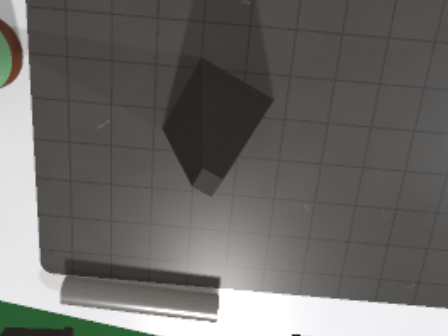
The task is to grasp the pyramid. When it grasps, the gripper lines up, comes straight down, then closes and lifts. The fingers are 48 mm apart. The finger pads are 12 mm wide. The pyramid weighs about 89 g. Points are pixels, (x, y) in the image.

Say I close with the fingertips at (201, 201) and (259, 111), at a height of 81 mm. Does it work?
Yes
